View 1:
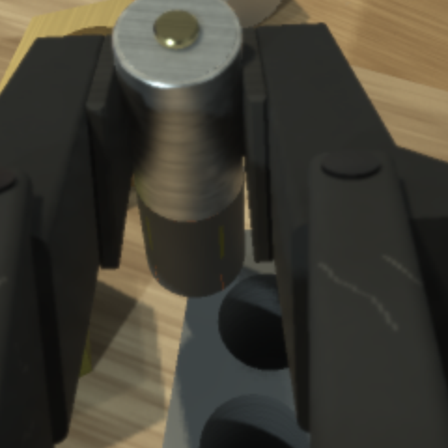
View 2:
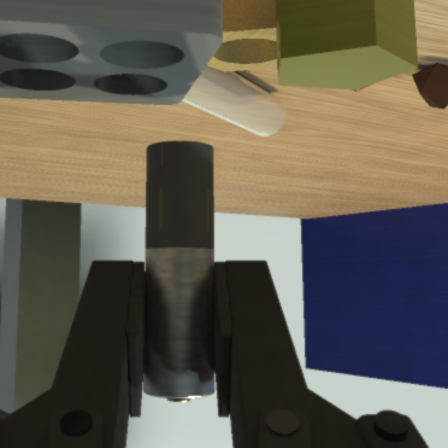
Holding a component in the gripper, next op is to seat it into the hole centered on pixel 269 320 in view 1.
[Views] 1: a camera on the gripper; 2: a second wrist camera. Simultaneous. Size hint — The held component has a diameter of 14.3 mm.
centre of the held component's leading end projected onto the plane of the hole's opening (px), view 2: (180, 92)
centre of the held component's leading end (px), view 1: (195, 253)
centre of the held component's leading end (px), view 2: (180, 146)
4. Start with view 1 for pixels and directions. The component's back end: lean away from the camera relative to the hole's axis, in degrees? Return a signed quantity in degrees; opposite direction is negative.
0
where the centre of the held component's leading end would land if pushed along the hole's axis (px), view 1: (199, 290)
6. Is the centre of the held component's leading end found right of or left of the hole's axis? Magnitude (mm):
10 mm left
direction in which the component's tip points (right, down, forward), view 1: [0.05, 0.65, 0.76]
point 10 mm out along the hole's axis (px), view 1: (269, 290)
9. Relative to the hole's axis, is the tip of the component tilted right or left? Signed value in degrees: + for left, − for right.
0
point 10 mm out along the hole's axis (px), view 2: (130, 132)
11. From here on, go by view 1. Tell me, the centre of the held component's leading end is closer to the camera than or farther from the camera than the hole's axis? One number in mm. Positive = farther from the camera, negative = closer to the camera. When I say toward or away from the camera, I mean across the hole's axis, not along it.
5
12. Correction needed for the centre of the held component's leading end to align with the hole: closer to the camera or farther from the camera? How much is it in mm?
5 mm closer
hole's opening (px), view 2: (130, 85)
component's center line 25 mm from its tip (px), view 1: (187, 158)
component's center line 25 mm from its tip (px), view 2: (179, 266)
